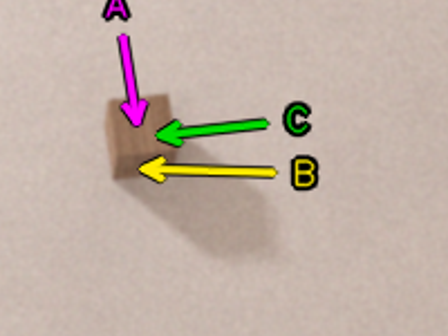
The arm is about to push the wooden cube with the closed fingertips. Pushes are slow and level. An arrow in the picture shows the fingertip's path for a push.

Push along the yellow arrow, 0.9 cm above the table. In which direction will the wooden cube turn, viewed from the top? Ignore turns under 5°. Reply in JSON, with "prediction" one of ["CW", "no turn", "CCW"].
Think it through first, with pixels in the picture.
The push goes from (272, 172) to (143, 169).
In the picture, it goes mostly left.
The center of mass is at (140, 137).
The push's line passes below the center of mass.
Pushing left, below the center of mass, turns it clockwise.
Answer: {"prediction": "CW"}
